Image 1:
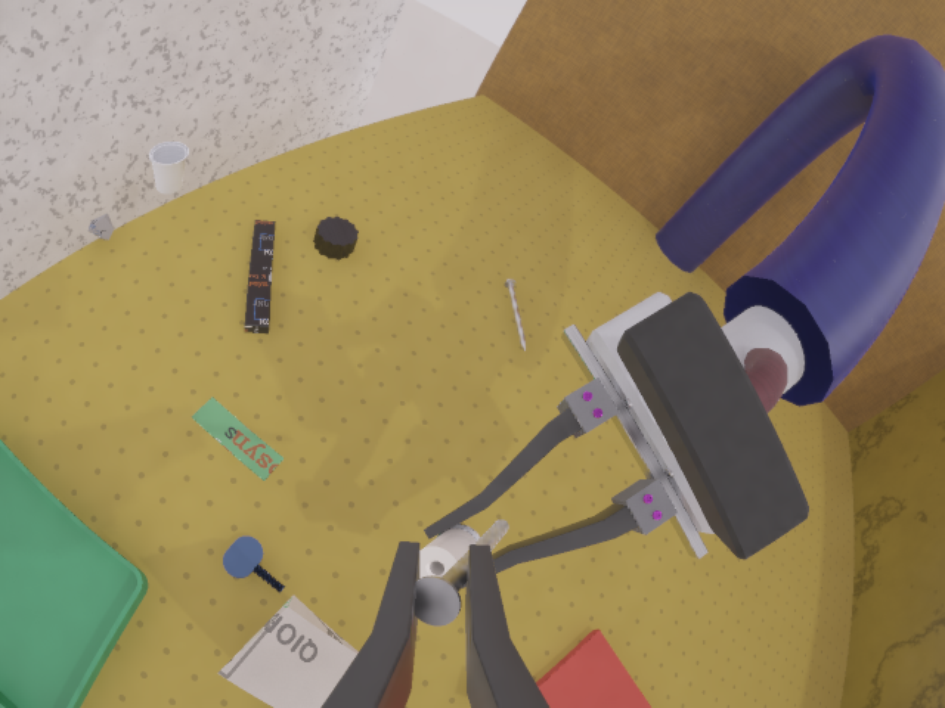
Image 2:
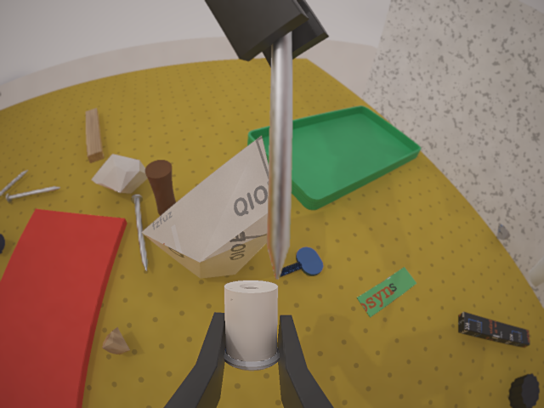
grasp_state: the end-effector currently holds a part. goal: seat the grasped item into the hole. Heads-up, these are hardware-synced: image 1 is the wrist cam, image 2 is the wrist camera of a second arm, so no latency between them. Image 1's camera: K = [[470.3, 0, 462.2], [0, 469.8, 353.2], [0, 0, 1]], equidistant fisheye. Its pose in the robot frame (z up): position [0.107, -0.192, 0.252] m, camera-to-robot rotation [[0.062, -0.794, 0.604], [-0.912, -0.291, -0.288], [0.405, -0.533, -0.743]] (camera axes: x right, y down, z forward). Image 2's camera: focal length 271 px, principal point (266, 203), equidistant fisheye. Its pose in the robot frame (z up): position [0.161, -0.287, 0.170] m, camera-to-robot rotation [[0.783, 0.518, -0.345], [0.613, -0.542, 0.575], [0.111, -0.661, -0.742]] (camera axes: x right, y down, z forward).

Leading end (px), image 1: (505, 521)
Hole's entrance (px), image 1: (435, 569)
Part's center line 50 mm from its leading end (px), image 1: (462, 570)
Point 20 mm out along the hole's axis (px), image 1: (414, 588)
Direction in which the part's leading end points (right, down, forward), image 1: [0.28, 0.12, 0.95]
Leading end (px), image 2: (277, 278)
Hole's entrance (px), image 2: (251, 286)
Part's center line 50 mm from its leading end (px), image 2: (281, 52)
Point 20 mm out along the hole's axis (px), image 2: (251, 229)
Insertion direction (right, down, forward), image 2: [-0.01, 1.00, -0.06]
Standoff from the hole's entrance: 10.8 mm
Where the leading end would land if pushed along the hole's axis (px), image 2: (276, 326)
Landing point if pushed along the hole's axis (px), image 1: (512, 513)
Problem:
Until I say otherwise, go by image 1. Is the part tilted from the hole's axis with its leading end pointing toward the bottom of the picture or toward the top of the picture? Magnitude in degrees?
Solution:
Down, 2°
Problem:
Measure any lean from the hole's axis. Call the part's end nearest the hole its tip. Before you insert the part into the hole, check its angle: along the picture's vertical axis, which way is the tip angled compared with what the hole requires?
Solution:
Down
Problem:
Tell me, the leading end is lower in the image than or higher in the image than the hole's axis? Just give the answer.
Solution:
Higher
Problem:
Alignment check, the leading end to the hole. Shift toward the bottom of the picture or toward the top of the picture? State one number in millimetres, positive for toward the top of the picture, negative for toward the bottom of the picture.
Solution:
-24.8
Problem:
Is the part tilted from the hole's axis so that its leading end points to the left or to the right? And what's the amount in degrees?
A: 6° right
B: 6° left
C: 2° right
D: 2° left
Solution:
D
